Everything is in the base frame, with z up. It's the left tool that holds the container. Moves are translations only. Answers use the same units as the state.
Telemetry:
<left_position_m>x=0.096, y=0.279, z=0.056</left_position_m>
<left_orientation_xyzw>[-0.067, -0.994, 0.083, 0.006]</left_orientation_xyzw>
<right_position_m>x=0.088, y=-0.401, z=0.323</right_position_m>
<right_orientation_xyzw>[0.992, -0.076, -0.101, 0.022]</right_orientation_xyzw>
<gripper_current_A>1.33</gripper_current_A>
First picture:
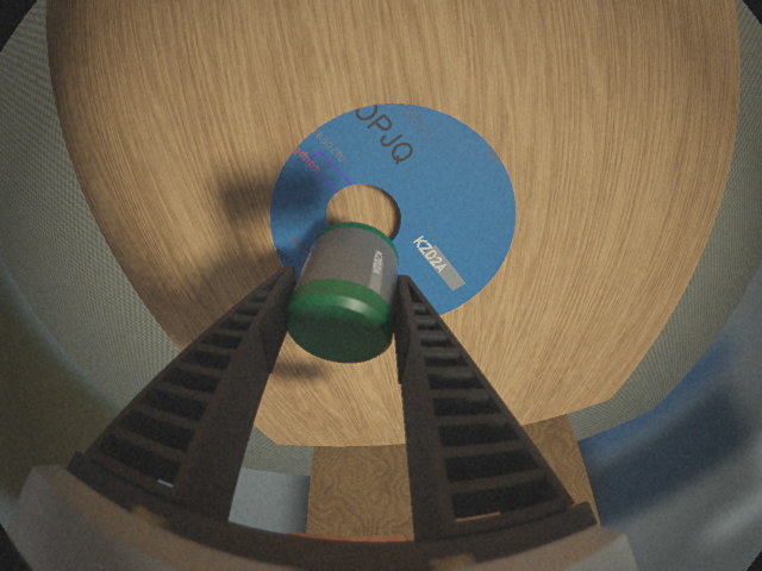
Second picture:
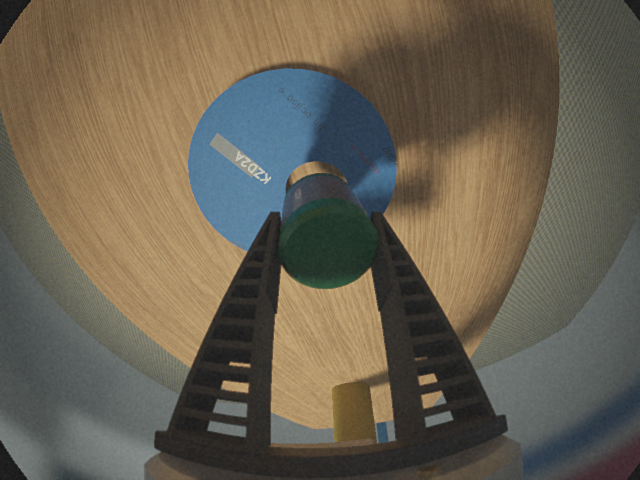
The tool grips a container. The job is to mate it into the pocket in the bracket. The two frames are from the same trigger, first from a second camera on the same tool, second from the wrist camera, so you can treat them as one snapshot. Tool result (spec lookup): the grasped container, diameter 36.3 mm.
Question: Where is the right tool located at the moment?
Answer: x=0.088, y=-0.401, z=0.323
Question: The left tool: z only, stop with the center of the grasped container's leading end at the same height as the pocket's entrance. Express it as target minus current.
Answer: x=0.000, y=0.000, z=-0.026
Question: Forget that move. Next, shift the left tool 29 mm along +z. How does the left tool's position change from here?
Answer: x=0.000, y=0.000, z=0.029
